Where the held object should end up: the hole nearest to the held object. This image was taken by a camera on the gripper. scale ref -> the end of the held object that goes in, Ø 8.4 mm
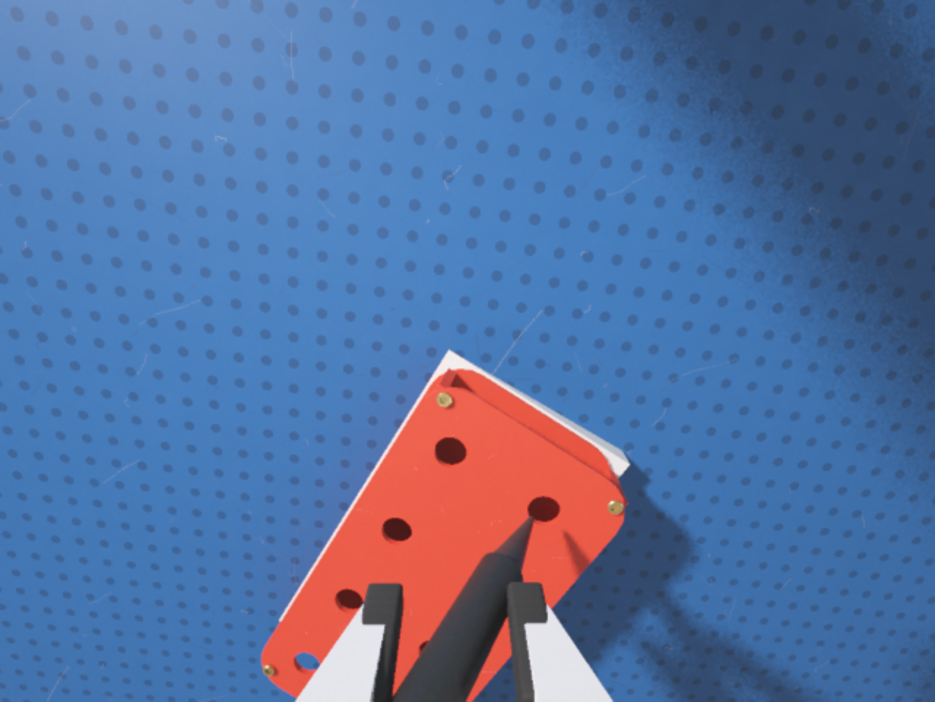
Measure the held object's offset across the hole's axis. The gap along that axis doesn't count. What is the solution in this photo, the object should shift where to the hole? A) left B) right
B
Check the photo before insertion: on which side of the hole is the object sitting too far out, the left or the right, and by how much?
The left, 3.6 mm
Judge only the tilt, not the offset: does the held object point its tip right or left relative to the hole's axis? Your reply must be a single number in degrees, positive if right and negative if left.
21
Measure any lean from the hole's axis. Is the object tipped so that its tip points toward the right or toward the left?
Its tip points toward the right.
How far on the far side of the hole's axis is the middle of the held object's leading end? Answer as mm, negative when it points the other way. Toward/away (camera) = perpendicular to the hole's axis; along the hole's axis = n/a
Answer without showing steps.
-4.7
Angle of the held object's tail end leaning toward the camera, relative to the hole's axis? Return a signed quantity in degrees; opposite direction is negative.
-2
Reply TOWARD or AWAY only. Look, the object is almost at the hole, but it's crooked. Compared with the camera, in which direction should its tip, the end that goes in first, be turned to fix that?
AWAY
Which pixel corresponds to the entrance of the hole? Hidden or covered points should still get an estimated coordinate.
(544, 511)
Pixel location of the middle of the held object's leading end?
(531, 519)
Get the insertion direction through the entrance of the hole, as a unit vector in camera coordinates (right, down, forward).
[0.12, -0.23, 0.97]
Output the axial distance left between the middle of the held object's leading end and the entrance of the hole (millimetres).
10.8
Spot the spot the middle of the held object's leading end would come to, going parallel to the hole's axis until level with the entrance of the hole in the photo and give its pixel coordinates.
(530, 496)
